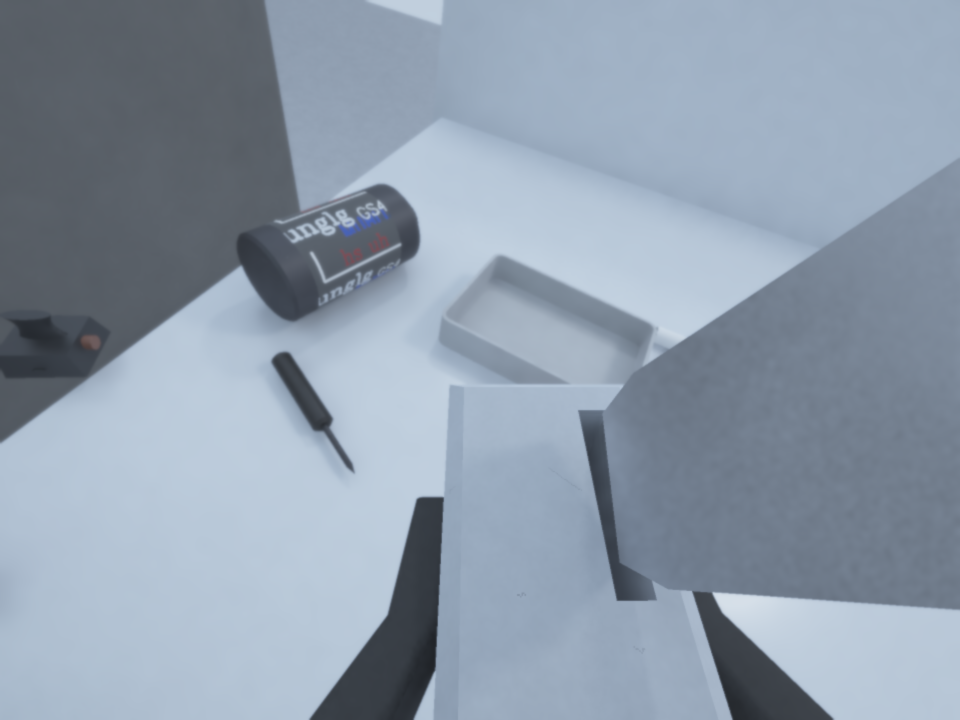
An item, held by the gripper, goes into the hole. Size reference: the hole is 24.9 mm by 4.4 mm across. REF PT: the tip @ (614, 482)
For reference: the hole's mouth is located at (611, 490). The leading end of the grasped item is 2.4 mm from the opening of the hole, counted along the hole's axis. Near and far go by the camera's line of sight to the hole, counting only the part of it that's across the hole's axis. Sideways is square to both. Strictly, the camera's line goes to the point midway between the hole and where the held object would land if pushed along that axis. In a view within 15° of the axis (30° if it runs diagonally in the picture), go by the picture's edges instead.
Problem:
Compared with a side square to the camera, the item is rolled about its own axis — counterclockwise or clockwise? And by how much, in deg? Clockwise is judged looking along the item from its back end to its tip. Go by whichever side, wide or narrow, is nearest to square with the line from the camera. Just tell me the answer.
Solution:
clockwise, 18°

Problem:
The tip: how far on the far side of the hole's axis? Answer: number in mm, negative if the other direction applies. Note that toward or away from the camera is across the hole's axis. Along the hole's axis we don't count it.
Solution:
-0.2

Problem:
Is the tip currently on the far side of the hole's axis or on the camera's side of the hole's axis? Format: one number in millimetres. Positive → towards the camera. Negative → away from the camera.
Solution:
+0.2

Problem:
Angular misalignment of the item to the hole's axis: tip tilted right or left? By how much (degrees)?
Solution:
left, 22°

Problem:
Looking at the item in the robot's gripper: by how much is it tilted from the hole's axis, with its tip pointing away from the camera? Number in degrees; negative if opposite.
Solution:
+1

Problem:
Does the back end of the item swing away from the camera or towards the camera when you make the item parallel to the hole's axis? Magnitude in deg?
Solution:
away, 1°
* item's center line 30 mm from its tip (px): (898, 395)
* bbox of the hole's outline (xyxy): [577, 409, 657, 600]
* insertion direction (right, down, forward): [-0.01, 0.66, 0.75]
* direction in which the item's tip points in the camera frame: [-0.29, 0.43, 0.86]
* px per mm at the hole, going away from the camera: 6.8
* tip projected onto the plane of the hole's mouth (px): (609, 490)
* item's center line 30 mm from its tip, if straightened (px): (729, 291)
